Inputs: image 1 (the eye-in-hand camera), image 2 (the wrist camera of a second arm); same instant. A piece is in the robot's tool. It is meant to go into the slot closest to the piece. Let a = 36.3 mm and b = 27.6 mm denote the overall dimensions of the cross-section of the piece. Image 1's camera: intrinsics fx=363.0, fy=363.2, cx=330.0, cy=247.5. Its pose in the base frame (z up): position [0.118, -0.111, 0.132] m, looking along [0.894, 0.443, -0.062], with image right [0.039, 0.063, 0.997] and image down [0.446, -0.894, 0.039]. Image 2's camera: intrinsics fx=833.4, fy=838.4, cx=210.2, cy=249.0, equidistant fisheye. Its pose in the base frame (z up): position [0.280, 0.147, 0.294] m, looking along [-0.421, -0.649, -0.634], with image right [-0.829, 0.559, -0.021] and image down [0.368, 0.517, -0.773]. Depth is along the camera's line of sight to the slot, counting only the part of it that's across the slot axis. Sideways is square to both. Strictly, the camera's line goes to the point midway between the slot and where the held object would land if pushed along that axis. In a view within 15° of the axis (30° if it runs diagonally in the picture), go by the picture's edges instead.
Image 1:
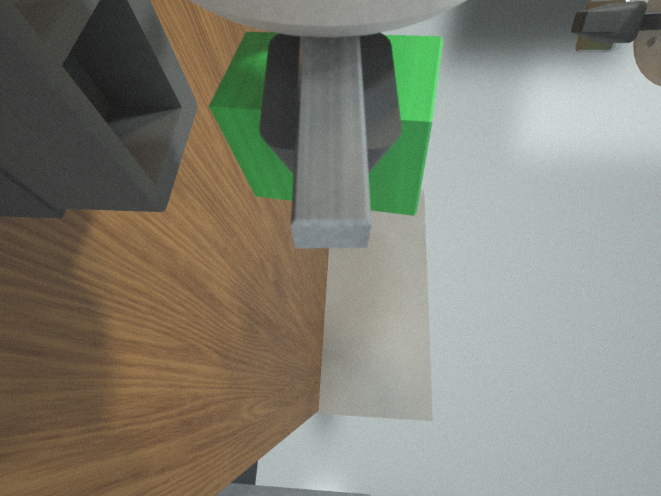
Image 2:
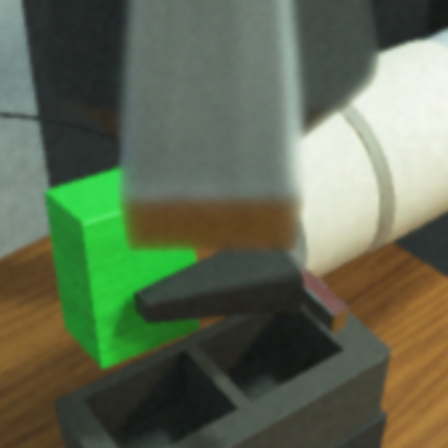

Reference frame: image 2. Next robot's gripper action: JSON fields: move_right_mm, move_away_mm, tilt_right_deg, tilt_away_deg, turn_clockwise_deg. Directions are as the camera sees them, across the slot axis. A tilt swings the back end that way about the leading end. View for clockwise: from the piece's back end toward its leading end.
{"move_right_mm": 6.8, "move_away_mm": -4.5, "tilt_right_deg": 0, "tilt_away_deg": -10, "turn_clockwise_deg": 0}
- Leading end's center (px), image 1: [249, 121]
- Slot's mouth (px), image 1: [137, 91]
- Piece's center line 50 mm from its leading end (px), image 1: [423, 135]
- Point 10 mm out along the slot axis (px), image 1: [170, 92]
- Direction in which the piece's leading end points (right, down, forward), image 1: [-0.97, -0.14, 0.20]
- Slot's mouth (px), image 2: [159, 404]
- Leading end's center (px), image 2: [131, 330]
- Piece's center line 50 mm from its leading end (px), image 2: [116, 193]
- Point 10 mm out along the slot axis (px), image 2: [157, 385]
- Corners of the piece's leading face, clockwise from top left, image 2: [67, 329], [156, 295], [197, 330], [103, 368]
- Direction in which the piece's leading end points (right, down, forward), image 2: [0.04, 0.87, 0.49]
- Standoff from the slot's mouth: 34 mm
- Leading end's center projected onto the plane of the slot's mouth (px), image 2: [139, 397]
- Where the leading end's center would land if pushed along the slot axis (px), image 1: [137, 119]
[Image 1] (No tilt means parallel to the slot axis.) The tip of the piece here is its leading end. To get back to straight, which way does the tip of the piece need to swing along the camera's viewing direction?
Toward the camera
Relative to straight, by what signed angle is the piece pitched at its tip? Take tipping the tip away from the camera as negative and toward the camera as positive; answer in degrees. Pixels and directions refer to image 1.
-10°
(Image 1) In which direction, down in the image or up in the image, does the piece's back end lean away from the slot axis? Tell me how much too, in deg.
Down, 3°
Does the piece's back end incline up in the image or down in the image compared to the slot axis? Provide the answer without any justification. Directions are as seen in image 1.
Down
